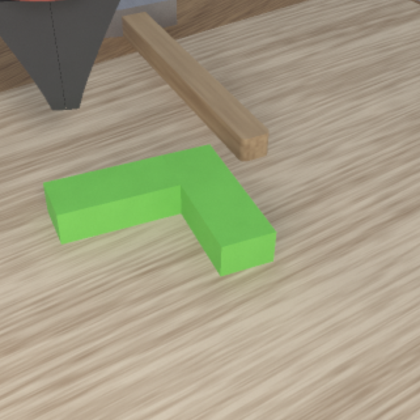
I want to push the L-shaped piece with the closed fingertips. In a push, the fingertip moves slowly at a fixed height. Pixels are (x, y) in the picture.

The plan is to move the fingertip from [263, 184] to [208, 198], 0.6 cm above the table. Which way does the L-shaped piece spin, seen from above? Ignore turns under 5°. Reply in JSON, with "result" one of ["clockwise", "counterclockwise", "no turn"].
{"result": "no turn"}

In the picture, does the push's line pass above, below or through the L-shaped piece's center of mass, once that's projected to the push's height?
Through it

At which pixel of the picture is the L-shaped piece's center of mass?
[168, 202]
